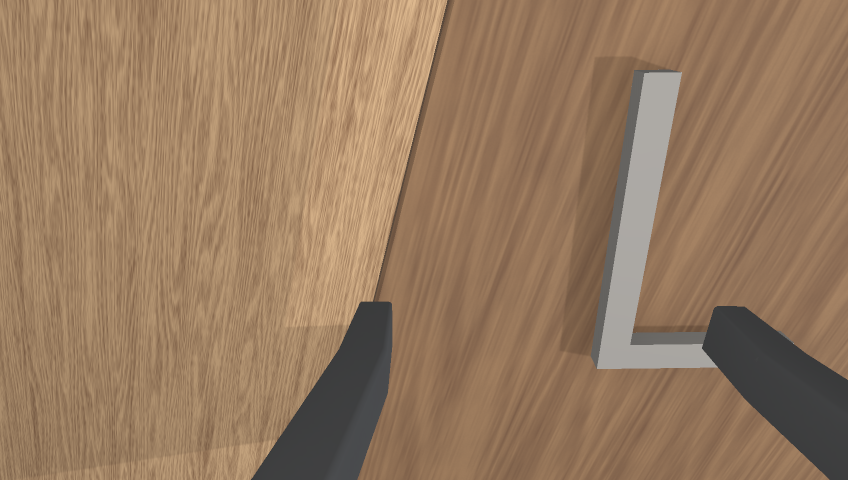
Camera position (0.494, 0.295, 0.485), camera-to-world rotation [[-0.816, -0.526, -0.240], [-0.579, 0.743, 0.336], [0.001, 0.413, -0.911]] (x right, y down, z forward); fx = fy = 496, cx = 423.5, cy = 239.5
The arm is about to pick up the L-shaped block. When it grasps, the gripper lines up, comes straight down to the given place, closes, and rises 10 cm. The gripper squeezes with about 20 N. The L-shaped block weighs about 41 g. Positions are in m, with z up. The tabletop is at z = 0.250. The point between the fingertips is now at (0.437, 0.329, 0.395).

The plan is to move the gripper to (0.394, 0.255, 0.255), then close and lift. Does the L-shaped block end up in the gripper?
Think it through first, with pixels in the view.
Open fingertips: (584, 77) and (737, 80)
Their height above the table: 0.005 m
Way in: clear.
The fingers overlap it by 0.006 m from their tips.
Width at the pads: 0.015 m
Once gripped, the pads press on it head-on.
Weight: about 41 g
Center of mass: (658, 279), 0.103 m horizontally from the middle of where it's gripped
The pads can hold that.
Answer: Yes.

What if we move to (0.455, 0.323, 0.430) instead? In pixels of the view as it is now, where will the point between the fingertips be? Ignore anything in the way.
(541, 380)

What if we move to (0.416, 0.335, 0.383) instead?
(583, 355)

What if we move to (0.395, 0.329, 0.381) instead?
(656, 371)

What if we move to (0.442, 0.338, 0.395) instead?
(504, 342)
